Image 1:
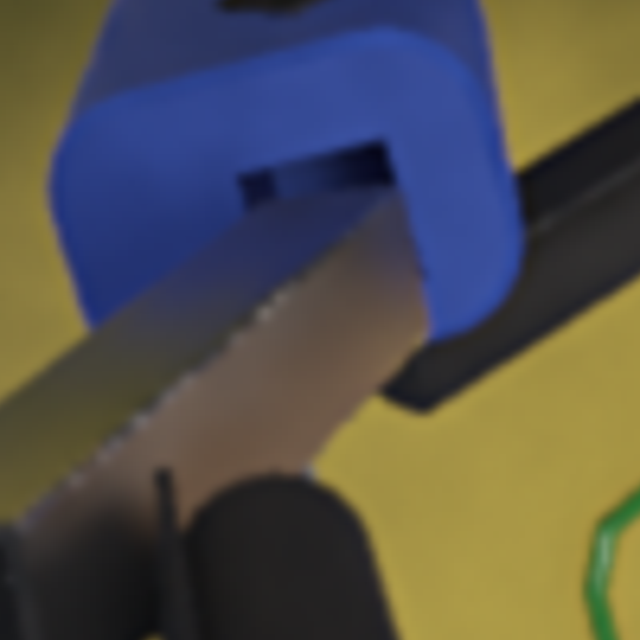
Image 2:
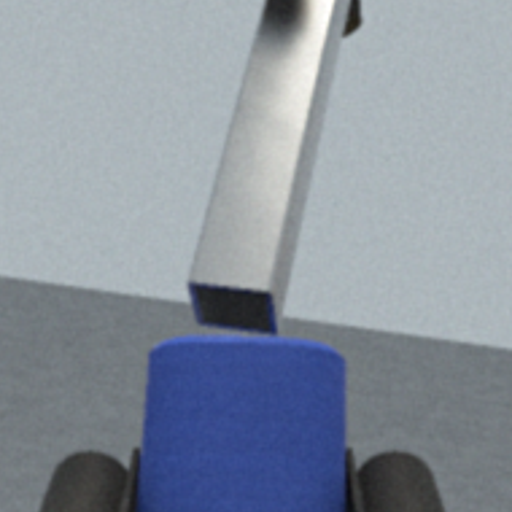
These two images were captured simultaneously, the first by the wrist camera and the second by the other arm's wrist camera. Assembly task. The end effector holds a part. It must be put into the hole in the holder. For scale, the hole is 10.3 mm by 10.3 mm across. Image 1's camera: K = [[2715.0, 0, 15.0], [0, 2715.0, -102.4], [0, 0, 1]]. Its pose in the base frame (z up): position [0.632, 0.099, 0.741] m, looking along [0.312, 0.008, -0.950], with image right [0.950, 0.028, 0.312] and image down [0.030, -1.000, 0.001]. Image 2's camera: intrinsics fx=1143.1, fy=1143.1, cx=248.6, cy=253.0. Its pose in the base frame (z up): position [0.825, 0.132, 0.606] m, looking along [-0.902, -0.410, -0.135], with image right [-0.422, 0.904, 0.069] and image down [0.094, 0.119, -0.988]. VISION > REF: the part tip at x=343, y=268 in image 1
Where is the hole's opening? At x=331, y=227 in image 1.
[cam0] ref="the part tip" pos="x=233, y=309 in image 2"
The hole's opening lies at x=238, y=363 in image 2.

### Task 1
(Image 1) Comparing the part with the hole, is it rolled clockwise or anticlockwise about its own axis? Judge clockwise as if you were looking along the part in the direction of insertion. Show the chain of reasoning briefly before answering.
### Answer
Across its tip, its midline runs from x=328, y=192 to x=358, y=343
Matched to the hole, that would run from x=323, y=193 to x=362, y=343
So it's rolled about 4° clockwise
=> clockwise

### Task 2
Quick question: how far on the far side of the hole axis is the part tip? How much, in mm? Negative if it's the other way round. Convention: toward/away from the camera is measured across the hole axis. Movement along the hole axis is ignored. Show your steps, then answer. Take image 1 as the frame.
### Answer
Image 1: tip at x=343, y=268, hole at x=331, y=227
Image 2: tip at x=233, y=309, hole at x=238, y=363
Let g be the gap along the axis, d the offset away from image 1's camera, and s the offset to the right in image 1
s ≈ 0.9 mm
In image 1 it looks 2.6 mm out along the axis: 0.32 g + 0.95 d - 0.01 s = 2.6
In image 2 it looks 6.2 mm out along the axis: 0.97 g - 0.1 d + 0.23 s = 6.2
Solving: g = 6.2 mm, d = 0.6 mm
=> 0.6

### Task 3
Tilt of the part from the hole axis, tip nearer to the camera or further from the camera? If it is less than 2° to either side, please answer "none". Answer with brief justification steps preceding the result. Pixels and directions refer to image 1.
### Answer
Tip at x=343, y=268
50 mm back along its center line: x=63, y=524
If it were straight, that would be at x=332, y=627
The difference has a component of 67.9 px nearer to the camera
At about 19.75 px/mm, that's 67.9 / 19.75 = 3.4 mm
Its rear end leans asin(3.4 / 50) = 4° that way, so its tip points further from the camera
=> further

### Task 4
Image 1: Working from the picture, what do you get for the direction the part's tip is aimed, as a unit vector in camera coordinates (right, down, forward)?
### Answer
[0.38, -0.12, 0.92]

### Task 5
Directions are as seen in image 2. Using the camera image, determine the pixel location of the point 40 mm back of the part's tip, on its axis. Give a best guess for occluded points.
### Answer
x=294, y=56

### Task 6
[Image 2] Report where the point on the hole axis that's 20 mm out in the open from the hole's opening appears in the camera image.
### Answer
x=246, y=202

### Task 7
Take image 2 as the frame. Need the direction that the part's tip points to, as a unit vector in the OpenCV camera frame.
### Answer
[-0.20, 0.82, -0.53]

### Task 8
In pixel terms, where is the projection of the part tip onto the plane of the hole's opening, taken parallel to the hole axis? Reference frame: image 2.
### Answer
x=230, y=361

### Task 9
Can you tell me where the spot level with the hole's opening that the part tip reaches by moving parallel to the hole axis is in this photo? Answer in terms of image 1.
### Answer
x=344, y=236
